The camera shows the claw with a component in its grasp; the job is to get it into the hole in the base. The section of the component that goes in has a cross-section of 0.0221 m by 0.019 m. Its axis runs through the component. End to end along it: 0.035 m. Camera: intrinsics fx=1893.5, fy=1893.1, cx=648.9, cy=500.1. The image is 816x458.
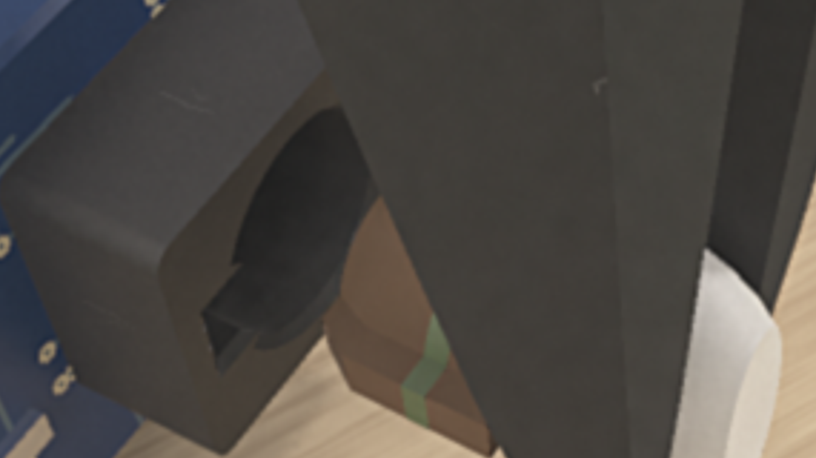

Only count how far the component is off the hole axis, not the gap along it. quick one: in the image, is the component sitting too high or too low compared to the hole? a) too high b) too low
a
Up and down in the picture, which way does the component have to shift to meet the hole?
Down
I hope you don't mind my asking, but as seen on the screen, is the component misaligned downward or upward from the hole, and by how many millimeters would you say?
Upward, 1 mm
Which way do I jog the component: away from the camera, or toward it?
away
